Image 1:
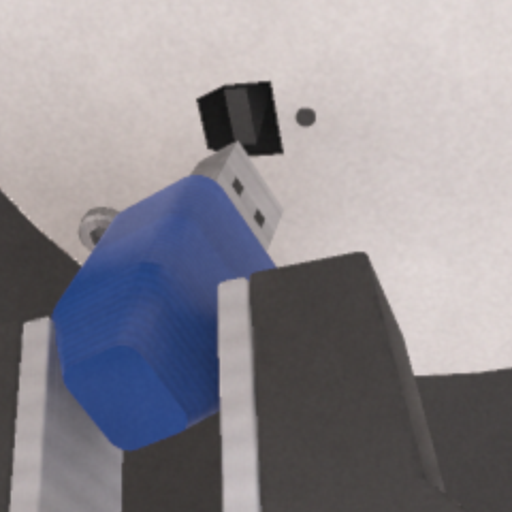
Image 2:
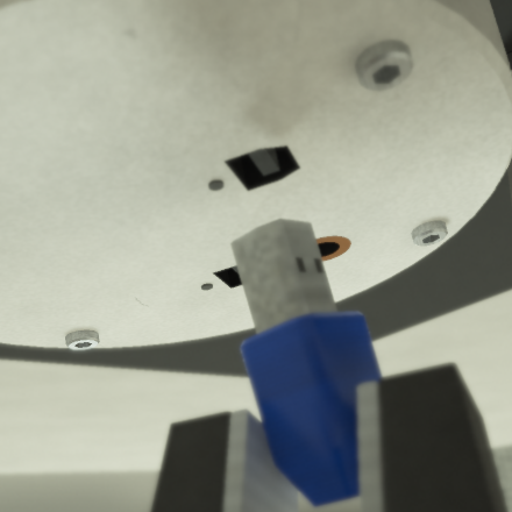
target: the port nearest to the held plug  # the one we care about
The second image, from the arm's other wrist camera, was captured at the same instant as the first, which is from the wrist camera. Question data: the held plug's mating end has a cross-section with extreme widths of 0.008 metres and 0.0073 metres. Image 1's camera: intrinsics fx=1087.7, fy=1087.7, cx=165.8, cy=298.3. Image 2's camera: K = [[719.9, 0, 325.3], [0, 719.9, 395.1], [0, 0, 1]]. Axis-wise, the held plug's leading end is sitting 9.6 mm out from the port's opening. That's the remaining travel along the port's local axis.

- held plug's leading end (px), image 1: (229, 191)
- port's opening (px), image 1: (239, 121)
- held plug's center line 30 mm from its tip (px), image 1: (136, 376)
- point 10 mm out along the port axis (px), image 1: (222, 178)
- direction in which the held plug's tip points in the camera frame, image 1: [0.27, -0.53, 0.81]
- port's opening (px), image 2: (265, 167)
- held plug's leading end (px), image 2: (273, 231)
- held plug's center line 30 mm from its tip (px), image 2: (345, 472)
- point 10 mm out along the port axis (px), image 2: (281, 239)
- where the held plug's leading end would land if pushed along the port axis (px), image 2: (258, 161)
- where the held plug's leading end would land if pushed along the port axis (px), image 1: (245, 136)

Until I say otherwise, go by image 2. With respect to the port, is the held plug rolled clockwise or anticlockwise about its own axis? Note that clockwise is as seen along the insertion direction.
anticlockwise

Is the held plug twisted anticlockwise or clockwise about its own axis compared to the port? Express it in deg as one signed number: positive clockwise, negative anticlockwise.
-25

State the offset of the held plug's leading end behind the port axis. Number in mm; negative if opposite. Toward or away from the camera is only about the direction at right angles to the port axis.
-2

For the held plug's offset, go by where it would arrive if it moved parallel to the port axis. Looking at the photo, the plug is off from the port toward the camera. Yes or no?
Yes

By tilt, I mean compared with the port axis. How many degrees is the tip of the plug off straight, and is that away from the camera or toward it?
8°, toward the camera

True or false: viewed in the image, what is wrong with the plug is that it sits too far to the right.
False

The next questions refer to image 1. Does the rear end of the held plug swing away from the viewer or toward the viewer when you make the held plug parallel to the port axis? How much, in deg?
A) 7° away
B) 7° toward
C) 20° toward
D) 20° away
A
